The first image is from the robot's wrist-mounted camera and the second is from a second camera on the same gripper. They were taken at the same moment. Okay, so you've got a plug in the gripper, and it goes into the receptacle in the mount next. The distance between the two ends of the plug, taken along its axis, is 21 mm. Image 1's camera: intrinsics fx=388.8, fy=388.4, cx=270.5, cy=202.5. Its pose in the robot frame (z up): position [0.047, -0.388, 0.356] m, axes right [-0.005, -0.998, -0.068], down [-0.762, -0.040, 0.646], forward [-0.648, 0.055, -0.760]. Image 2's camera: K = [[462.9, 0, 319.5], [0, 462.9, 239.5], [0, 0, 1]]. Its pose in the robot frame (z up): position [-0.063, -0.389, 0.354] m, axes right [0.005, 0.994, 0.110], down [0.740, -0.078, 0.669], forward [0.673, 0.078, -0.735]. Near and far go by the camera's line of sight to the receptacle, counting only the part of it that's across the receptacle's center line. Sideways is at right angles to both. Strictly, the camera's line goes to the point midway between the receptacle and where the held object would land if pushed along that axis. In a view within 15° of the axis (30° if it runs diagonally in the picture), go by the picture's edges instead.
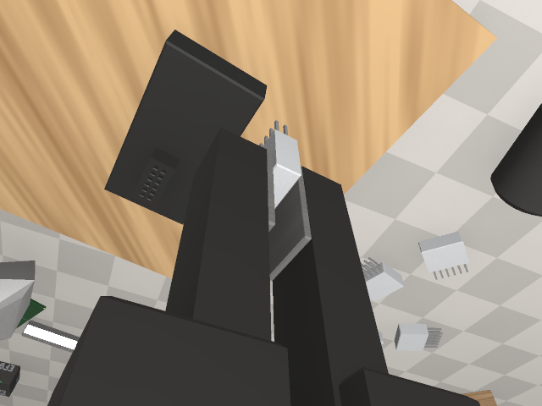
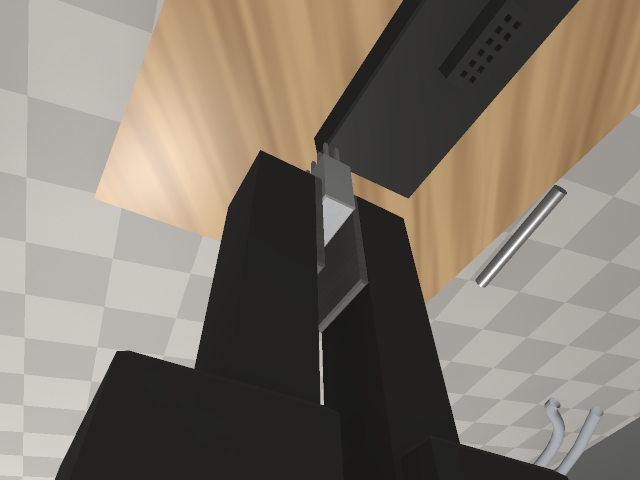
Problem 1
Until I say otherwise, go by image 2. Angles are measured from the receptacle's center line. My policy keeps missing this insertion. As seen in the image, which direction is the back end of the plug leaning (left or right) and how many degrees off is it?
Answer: Left, 3.9 degrees
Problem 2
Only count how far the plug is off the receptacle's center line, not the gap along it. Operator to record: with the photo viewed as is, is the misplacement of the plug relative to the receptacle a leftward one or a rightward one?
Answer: Leftward
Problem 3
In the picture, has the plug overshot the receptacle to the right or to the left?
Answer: It has overshot to the left.
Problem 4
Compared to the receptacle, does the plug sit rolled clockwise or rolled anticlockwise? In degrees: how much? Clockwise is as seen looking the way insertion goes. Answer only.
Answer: anticlockwise, 1.0 degrees
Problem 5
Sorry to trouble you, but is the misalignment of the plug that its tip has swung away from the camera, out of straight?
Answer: Yes
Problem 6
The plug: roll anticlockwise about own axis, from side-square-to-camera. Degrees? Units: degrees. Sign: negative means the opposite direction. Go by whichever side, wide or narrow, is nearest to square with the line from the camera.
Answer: -31.2
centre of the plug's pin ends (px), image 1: (267, 142)
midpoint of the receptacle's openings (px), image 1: (152, 183)
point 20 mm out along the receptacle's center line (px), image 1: (130, 227)
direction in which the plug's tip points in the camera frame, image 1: [-0.02, -0.66, 0.75]
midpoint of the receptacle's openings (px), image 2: (489, 50)
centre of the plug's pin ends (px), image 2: (315, 169)
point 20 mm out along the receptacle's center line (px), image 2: (533, 92)
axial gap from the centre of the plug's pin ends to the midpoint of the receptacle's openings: 8 mm
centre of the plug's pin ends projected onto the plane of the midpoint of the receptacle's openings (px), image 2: (312, 150)
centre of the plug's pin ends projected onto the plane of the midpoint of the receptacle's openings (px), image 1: (270, 127)
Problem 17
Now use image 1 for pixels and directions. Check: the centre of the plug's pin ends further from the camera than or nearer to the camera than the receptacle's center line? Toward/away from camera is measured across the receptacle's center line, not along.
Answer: nearer
